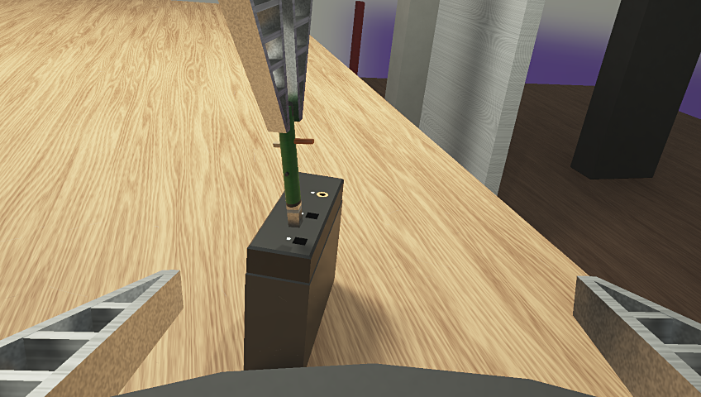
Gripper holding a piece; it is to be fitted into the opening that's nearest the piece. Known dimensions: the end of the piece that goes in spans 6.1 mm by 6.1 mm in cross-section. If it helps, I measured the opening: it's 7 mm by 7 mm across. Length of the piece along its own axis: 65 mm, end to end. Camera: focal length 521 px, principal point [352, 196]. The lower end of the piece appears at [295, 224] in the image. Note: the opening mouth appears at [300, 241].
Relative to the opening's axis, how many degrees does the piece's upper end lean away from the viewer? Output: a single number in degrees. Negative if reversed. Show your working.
Tip at [295, 224]
30 mm back along its center line: [290, 172]
If it were straight, that would be at [299, 171]
The difference has a component of 0.5 px toward the viewer
At about 0.8 px/mm, that's 0.5 / 0.8 = 0.6 mm
Its upper end leans asin(0.6 / 30) = 1° that way, so its tip points away from the viewer
=> -1
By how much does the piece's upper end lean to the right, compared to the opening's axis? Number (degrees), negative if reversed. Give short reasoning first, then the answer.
Tip at [295, 224]
30 mm back along its center line: [290, 172]
If it were straight, that would be at [299, 171]
The difference has a component of 8.2 px to the left
At about 2.03 px/mm, that's 8.2 / 2.03 = 4.0 mm
Its upper end leans asin(4.0 / 30) = 8° that way, so its tip points to the right
=> -8
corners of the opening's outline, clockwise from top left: [295, 236], [307, 238], [304, 245], [292, 243]
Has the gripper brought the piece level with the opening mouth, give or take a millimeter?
no
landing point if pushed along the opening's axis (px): [294, 240]
